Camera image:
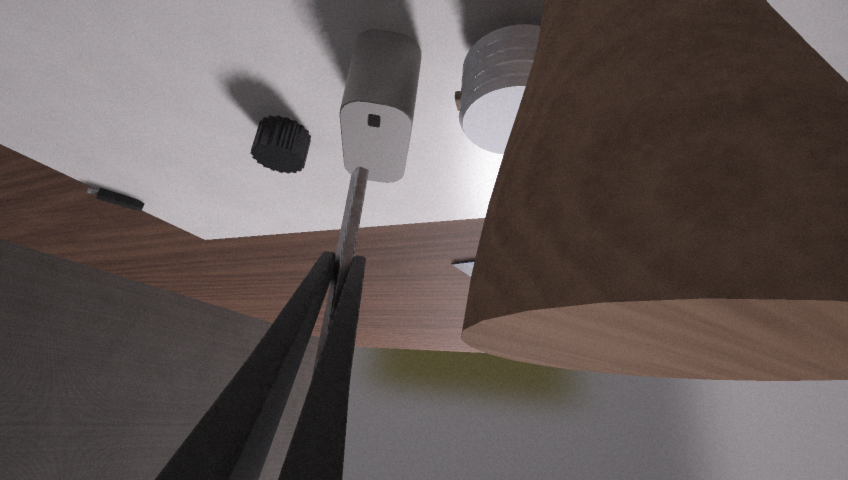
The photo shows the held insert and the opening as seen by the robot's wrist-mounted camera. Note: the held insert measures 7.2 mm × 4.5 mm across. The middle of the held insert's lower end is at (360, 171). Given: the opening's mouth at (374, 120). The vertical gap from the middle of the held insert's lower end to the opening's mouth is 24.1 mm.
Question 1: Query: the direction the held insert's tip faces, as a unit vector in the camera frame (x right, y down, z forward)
[0.10, -0.92, 0.39]
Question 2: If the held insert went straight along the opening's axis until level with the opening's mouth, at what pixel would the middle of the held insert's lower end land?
(370, 117)
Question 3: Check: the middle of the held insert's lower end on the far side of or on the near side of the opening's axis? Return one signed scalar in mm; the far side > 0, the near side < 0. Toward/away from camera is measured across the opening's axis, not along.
-2
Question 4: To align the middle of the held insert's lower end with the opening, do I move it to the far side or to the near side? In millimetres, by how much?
2 mm to the far side
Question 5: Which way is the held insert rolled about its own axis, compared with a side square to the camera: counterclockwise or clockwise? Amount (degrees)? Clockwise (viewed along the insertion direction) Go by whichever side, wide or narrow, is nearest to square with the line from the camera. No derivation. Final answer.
17 deg clockwise
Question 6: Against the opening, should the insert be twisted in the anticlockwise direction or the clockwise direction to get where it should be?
anticlockwise
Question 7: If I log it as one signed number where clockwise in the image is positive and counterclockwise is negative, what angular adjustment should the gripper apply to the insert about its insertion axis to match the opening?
-23°
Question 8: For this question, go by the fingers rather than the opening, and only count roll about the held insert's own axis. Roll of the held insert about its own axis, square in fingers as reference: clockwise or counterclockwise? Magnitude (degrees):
23 deg clockwise
